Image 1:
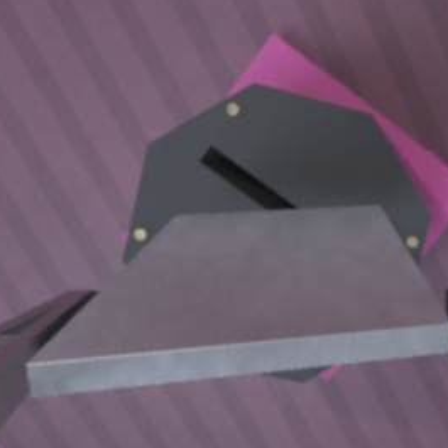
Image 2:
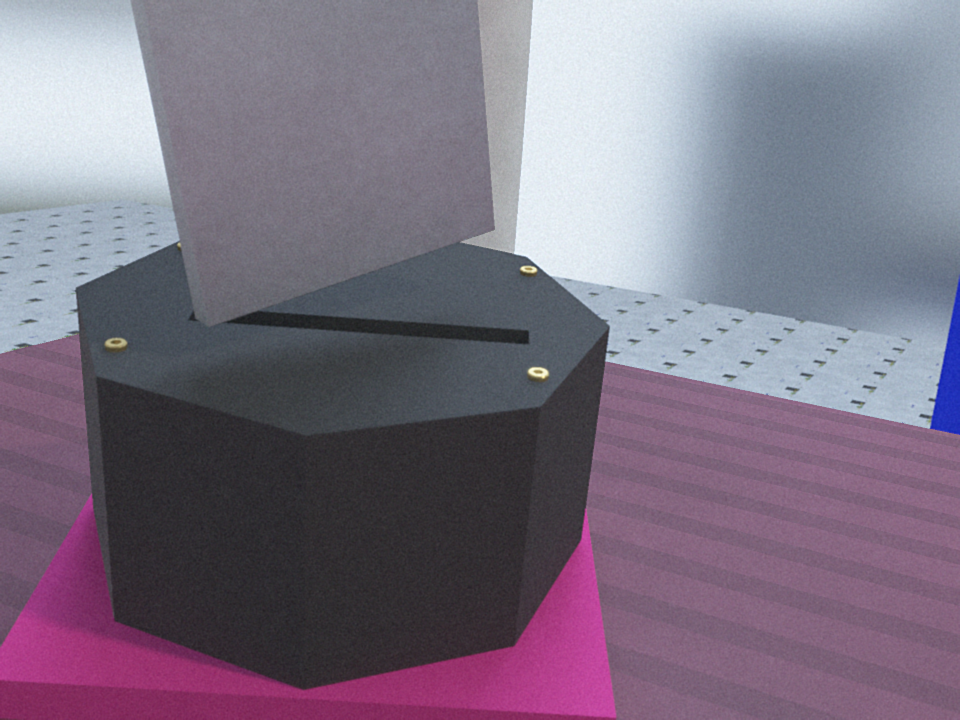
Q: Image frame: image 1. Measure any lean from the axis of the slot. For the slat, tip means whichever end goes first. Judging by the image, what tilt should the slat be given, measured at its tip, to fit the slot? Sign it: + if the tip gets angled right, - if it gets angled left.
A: 8°
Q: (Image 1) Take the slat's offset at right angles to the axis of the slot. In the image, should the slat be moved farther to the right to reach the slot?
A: No
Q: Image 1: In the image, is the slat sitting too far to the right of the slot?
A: Yes
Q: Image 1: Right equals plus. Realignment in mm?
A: -1.3 mm
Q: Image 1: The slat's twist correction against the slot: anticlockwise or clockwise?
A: The twist correction is clockwise.
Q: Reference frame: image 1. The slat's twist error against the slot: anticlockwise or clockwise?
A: The twist error is anticlockwise.
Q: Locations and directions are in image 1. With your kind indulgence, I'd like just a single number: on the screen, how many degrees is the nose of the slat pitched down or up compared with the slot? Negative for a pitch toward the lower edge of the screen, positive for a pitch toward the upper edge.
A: +4°
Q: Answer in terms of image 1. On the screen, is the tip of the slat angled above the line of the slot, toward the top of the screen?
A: Yes
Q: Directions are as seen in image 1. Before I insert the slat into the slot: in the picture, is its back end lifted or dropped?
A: Dropped
